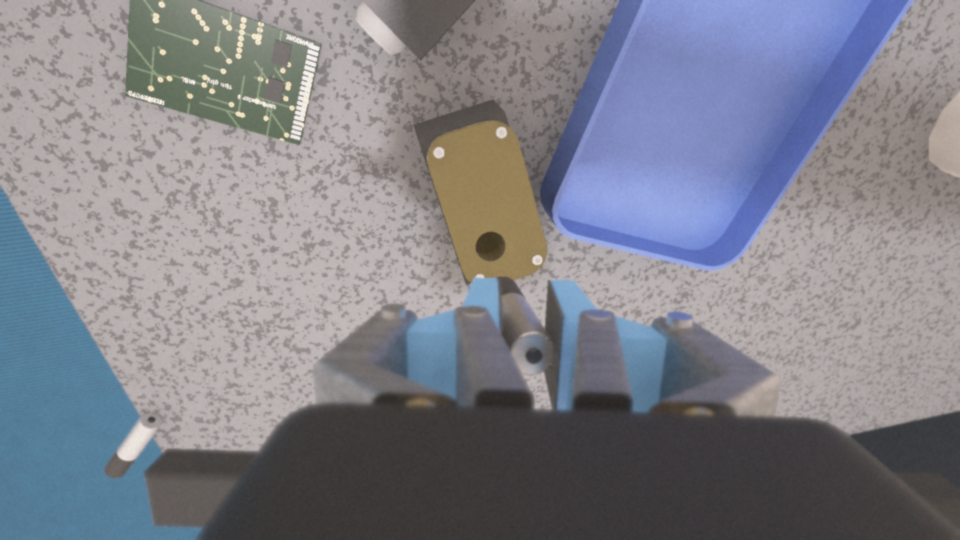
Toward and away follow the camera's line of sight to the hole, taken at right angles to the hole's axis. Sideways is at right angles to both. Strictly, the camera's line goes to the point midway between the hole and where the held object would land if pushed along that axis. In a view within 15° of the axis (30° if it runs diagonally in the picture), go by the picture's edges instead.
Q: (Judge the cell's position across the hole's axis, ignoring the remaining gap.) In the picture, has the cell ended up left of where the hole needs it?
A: Yes

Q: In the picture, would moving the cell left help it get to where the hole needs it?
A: No

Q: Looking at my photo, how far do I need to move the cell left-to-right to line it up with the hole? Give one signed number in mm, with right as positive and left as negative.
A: +4.3 mm

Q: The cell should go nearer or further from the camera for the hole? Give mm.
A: Nearer, 1.4 mm.
